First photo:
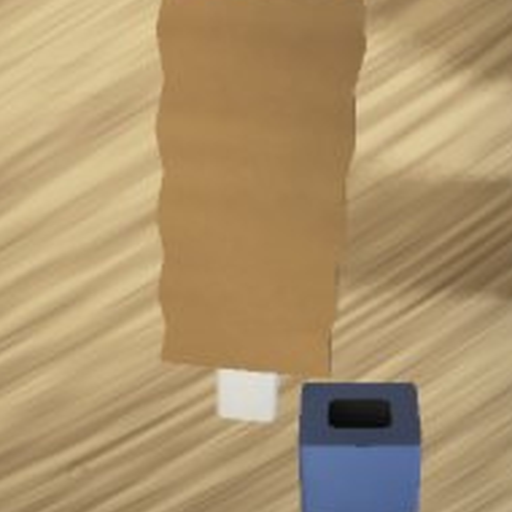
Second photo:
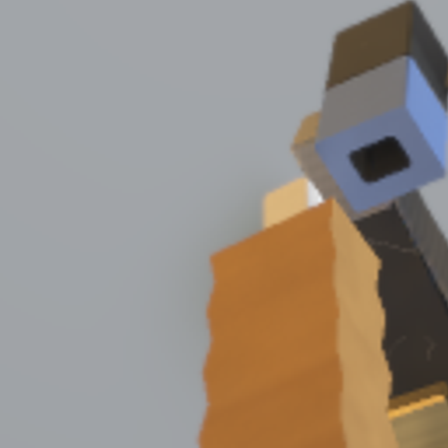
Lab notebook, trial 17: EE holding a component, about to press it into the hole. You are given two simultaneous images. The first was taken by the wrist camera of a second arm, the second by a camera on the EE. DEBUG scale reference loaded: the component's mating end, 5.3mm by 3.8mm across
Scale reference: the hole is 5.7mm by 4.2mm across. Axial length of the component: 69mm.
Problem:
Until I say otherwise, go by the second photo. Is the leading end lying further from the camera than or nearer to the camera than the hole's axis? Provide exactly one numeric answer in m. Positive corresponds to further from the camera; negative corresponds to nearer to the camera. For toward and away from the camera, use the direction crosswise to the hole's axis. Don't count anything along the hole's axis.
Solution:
0.006
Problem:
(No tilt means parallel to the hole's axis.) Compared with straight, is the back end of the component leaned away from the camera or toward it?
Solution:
Away from the camera
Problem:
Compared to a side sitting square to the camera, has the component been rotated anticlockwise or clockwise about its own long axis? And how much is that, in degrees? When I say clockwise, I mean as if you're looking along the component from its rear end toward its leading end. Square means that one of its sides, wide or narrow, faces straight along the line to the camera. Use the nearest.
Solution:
anticlockwise, 30 degrees
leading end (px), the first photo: [247, 405]
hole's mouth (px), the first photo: [359, 413]
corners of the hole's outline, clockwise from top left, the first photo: [328, 399], [390, 399], [392, 428], [327, 427]
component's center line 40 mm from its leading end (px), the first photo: [266, 7]
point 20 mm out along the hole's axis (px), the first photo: [361, 230]
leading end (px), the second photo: [293, 198]
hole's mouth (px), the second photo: [380, 160]
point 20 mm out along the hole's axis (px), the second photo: [366, 286]
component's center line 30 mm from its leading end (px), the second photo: [297, 424]
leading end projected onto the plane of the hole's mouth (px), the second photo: [294, 195]
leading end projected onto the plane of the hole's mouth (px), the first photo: [247, 410]
